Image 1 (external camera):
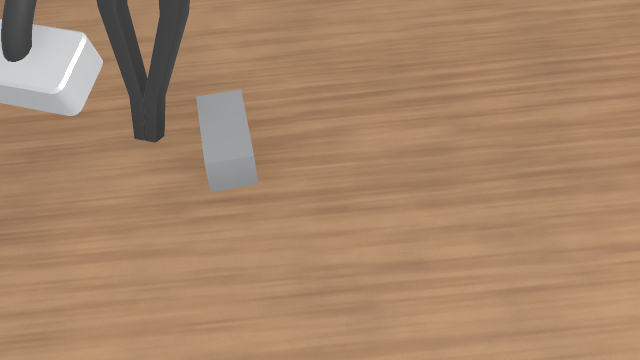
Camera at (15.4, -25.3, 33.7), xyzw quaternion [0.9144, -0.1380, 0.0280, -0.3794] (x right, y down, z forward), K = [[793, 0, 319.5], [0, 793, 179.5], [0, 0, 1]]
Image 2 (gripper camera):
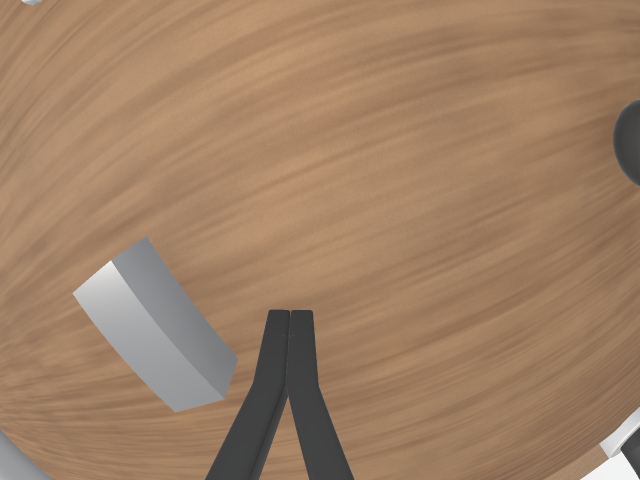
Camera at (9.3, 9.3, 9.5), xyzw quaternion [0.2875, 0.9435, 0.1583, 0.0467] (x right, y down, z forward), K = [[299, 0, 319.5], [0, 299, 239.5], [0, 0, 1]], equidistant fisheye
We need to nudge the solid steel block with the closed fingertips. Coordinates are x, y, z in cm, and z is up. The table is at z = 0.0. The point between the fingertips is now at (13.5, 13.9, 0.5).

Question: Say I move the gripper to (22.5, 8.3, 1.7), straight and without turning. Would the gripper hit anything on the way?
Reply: Yes

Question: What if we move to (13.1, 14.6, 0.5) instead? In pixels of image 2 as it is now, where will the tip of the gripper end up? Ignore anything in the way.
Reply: (313, 328)

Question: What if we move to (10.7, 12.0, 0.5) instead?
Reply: (327, 236)
